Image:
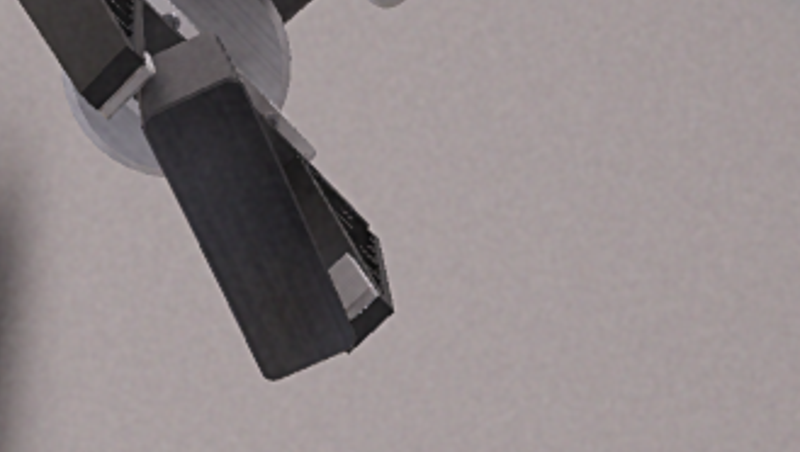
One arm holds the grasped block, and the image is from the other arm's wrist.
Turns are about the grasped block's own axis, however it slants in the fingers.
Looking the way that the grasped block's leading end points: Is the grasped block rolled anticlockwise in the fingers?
Yes
